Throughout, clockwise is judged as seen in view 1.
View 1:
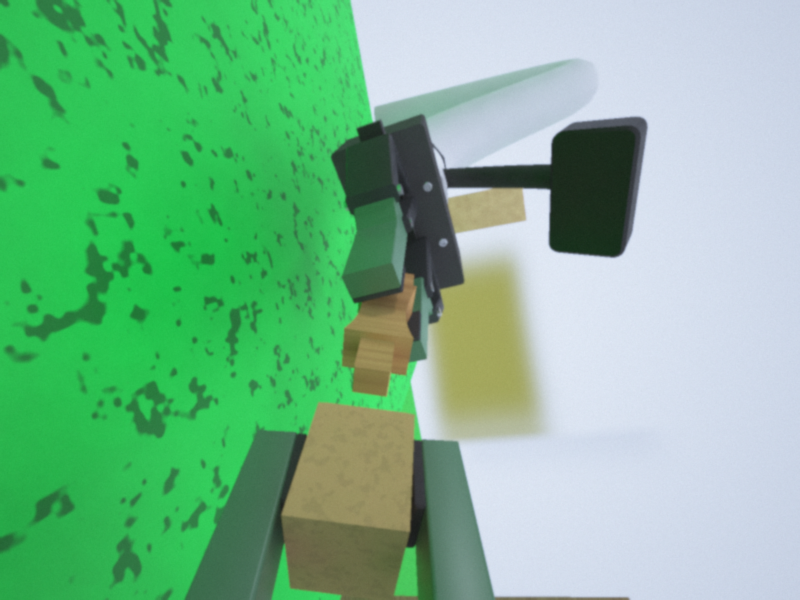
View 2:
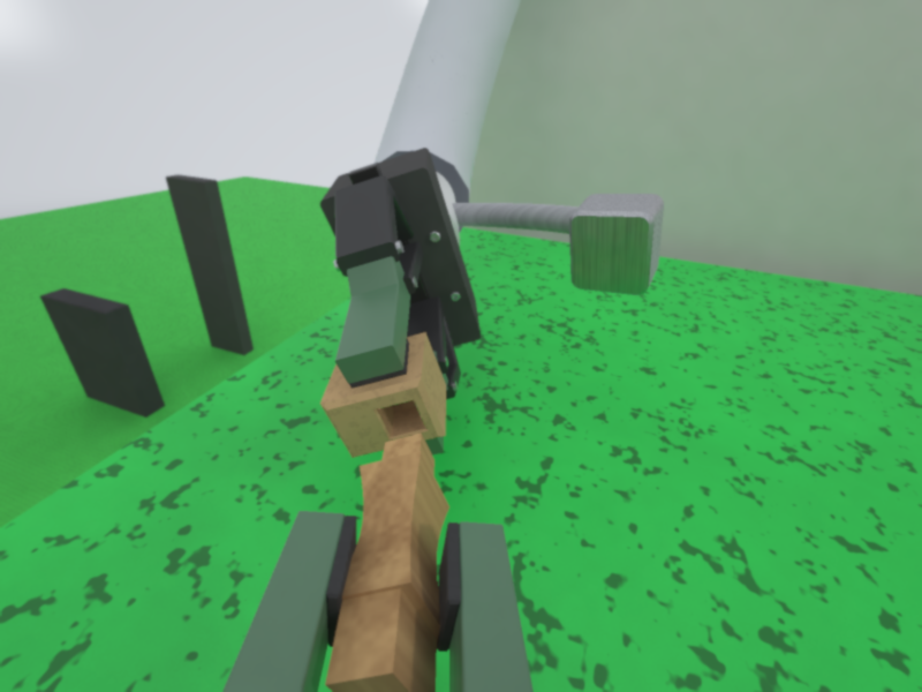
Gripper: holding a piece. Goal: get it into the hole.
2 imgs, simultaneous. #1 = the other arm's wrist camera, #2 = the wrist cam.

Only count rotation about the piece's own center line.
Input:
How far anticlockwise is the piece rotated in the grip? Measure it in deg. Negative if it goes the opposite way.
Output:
-25
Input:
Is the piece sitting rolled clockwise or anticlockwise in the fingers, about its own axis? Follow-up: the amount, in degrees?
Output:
25 deg clockwise
